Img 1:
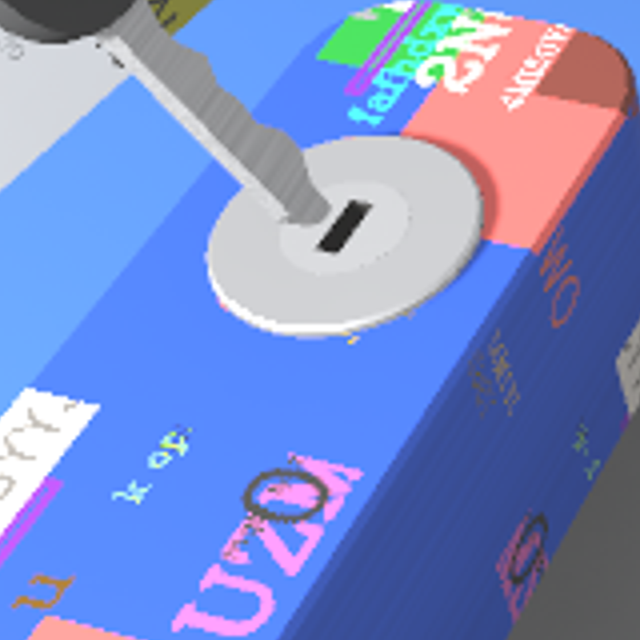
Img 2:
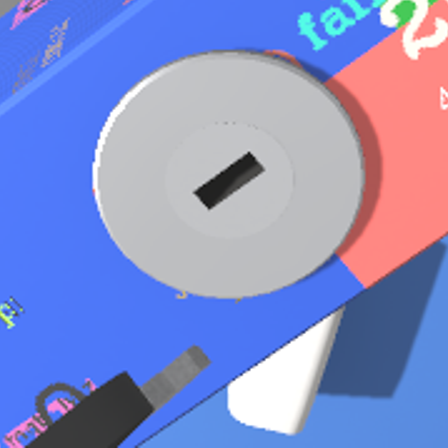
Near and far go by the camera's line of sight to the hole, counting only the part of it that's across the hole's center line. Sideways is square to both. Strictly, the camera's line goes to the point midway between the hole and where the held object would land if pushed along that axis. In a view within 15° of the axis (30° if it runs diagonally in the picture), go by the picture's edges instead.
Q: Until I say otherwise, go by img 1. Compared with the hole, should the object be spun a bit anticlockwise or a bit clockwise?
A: clockwise
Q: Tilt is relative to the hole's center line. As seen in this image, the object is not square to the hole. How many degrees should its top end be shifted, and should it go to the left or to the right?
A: 22 degrees, to the right
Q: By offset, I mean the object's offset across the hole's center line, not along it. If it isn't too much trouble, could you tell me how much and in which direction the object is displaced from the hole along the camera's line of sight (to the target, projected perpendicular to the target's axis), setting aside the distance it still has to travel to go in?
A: 10.9 mm toward the camera
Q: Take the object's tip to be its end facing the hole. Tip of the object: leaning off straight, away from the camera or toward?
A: Toward
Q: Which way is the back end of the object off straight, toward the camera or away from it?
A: Away from the camera, by 20°.
